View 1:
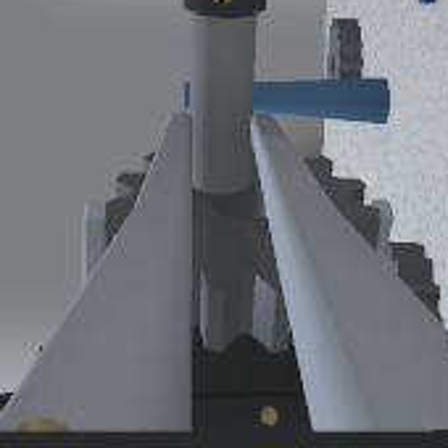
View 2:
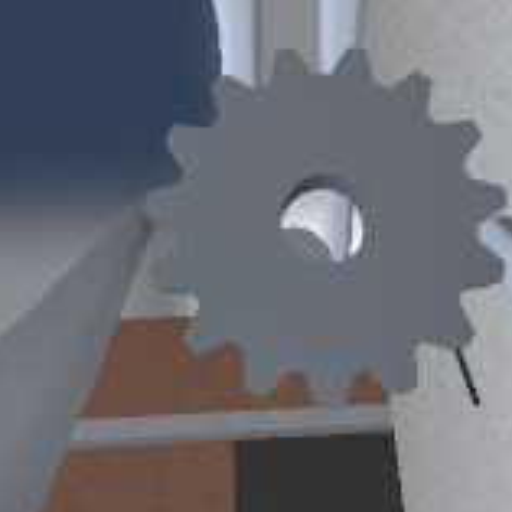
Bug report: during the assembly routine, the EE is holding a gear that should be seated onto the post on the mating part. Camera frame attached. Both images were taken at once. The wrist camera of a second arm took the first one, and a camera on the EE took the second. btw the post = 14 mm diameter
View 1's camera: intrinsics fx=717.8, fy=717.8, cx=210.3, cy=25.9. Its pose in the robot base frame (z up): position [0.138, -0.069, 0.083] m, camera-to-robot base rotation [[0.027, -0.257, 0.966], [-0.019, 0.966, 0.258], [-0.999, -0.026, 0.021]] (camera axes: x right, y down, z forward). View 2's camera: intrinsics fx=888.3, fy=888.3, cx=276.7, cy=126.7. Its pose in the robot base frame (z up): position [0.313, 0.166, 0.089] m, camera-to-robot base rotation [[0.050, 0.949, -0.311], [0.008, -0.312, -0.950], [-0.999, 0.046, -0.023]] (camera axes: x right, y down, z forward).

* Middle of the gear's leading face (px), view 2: [322, 229]
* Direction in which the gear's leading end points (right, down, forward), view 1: [0.03, -0.95, -0.32]
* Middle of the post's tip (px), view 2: [294, 265]
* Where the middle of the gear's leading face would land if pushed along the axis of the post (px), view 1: [242, 192]
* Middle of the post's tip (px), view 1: [219, 179]

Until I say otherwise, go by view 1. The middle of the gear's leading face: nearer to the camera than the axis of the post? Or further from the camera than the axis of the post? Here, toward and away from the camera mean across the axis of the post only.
Nearer

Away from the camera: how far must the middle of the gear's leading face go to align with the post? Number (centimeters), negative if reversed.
0.57

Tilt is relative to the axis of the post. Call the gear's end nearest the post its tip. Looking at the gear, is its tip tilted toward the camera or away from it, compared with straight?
toward
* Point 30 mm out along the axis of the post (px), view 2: [298, 232]
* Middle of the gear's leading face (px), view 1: [242, 201]
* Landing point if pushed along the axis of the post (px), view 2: [321, 232]
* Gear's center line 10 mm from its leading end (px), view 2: [324, 221]

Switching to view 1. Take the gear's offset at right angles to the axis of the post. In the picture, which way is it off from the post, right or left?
right

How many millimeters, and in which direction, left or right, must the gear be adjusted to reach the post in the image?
5.4 mm, left

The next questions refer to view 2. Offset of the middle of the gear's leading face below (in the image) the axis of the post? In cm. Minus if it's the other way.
-0.60

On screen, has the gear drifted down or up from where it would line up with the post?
Up
